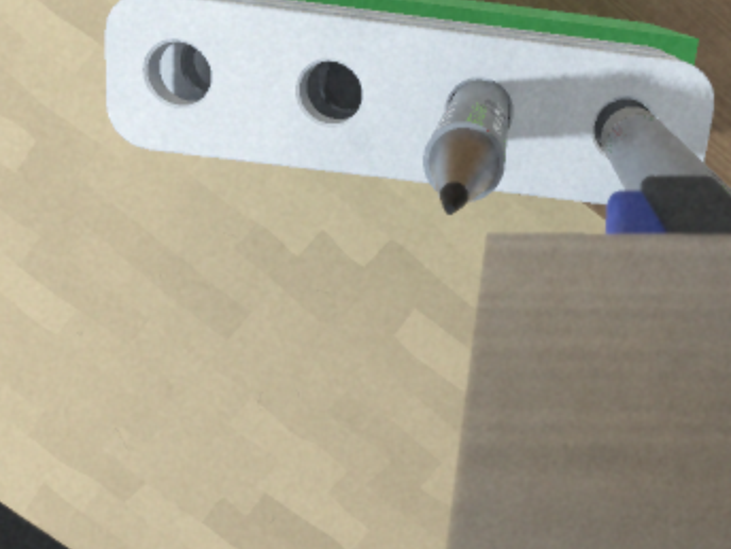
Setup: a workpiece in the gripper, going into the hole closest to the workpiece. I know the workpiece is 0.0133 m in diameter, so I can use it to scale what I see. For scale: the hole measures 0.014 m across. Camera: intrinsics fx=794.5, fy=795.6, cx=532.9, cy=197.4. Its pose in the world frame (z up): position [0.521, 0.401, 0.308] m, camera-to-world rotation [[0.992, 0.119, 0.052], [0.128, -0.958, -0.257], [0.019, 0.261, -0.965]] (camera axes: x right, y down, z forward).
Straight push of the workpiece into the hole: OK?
Yes. It's lined up and straight, so slide it straight in.
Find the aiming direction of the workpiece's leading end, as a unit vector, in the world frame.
[0.00, 0.00, -1.00]
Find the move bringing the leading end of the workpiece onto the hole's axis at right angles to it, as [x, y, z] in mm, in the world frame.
[-0.2, 0.0, 0.0]
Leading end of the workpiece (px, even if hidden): (631, 136)
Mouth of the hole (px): (625, 130)
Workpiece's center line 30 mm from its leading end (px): (654, 167)
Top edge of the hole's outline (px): (626, 99)
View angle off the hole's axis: 13 degrees
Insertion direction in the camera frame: [-0.02, -0.26, 0.97]
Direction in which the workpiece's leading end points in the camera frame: [-0.02, -0.26, 0.97]
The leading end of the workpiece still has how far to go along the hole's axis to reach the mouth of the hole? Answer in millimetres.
Unclear when looking along the axis: about 0 to 12 mm. A look from the side would settle it.
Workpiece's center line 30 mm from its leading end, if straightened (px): (654, 167)
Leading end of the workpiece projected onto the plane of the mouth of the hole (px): (626, 130)
